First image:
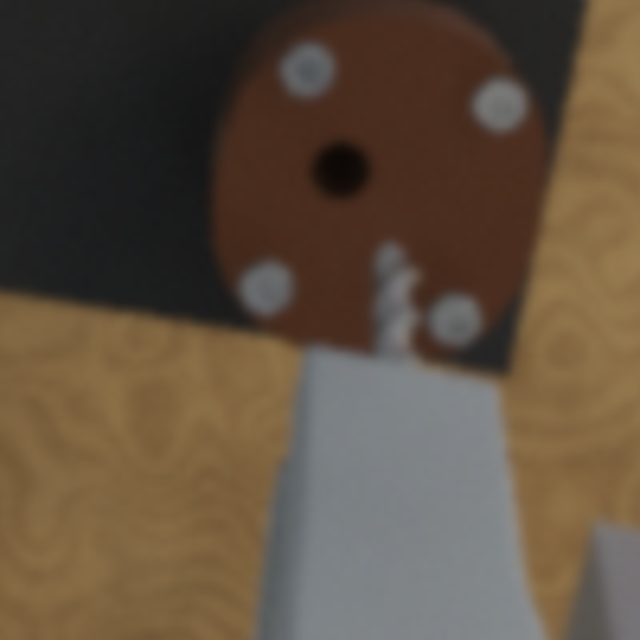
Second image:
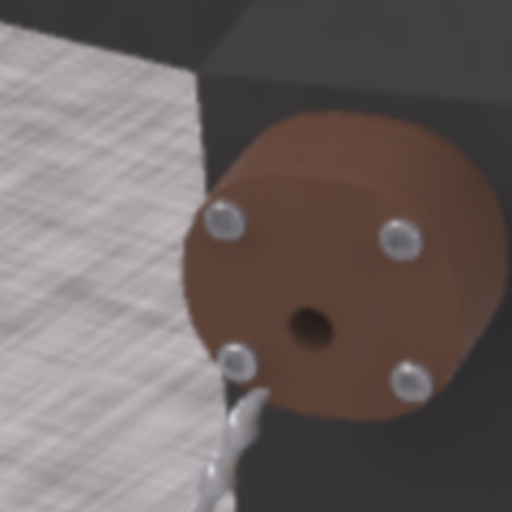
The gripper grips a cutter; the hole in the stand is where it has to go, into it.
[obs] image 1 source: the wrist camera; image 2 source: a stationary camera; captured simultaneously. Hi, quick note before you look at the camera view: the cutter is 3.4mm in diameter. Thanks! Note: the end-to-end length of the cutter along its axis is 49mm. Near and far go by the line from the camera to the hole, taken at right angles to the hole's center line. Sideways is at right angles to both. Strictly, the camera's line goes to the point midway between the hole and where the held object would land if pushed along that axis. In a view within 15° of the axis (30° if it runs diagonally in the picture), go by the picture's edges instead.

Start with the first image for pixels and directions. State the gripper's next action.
Tilt the cutter's tail end 4.8 degrees right and 5.4 degrees up in the image, pivoting on its leading end. Shift the cutter 3 mm left and 3 mm up in the image. Then push it straight in.
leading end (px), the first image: (397, 262)
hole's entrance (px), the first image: (340, 170)
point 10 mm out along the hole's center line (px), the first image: (348, 198)
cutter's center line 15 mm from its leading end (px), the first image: (396, 336)
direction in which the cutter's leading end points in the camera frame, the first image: [-0.02, -0.34, 0.94]
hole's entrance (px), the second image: (310, 329)
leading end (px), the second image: (256, 397)
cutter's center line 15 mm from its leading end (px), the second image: (216, 485)
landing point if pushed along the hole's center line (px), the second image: (328, 301)
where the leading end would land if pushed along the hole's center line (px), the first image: (377, 203)
